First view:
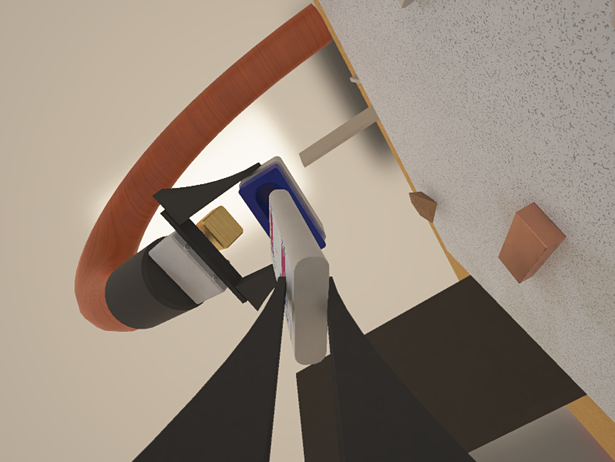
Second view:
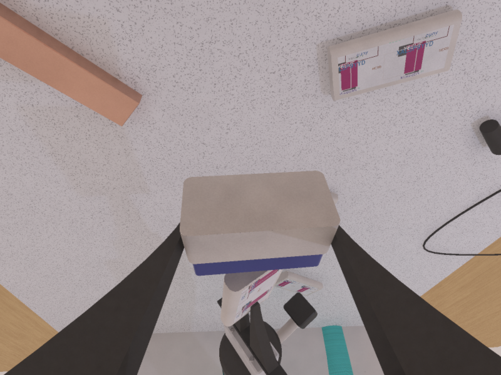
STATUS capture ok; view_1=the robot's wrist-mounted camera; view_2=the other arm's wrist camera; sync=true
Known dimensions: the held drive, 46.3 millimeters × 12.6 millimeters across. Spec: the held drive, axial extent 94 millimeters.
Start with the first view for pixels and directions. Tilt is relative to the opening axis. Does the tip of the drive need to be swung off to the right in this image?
Yes.

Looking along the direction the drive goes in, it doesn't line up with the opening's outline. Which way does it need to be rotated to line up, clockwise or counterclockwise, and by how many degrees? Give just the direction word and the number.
counterclockwise 31

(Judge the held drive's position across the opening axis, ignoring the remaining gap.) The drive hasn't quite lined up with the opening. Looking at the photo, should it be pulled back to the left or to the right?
It should be pulled back to the right.

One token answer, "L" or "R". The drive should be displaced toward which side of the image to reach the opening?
R

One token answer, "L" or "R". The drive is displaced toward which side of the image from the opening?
L

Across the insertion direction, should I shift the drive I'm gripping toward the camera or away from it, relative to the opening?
I should shift it away from the camera.

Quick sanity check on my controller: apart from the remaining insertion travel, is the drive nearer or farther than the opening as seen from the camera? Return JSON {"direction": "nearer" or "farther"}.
{"direction": "nearer"}

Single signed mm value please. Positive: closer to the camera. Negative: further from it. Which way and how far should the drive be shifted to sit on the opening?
-2
